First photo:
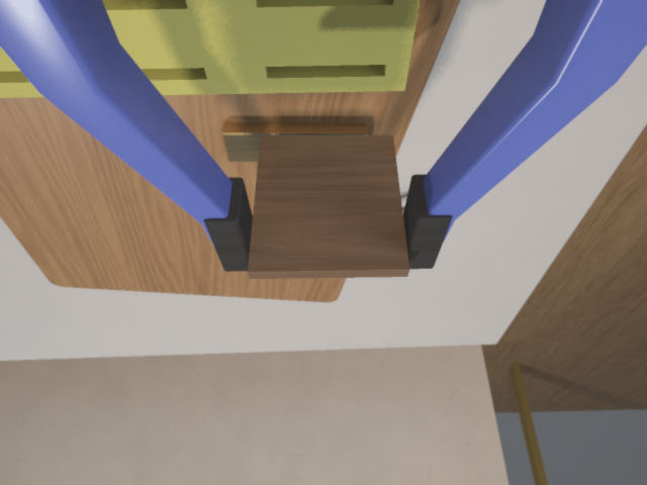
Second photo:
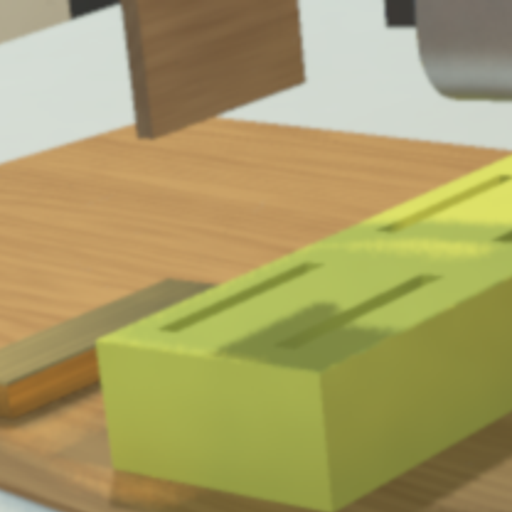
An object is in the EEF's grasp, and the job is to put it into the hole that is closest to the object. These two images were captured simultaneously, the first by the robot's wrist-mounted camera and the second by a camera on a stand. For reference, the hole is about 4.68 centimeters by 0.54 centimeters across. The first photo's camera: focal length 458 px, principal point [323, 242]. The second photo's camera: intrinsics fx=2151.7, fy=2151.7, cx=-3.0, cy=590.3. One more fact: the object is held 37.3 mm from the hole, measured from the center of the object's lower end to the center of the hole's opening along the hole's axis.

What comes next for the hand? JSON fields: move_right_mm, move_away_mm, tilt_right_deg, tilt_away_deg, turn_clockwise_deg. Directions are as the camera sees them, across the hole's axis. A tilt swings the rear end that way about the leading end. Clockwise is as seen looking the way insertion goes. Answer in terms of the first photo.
{"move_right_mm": 0.0, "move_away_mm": 0.3, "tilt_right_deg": 0, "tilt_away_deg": 0, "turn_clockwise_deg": 0}
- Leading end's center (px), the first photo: [326, 139]
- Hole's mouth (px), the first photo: [325, 71]
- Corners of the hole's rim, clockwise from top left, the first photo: [265, 66], [386, 64], [384, 76], [266, 78]
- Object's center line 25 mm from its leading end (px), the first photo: [327, 196]
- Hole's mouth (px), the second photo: [243, 296]
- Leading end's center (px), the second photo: [224, 110]
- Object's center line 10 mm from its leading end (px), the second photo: [218, 58]
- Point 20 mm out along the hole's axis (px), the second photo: [232, 198]
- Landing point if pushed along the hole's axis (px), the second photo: [244, 296]
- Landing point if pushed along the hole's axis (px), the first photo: [325, 71]
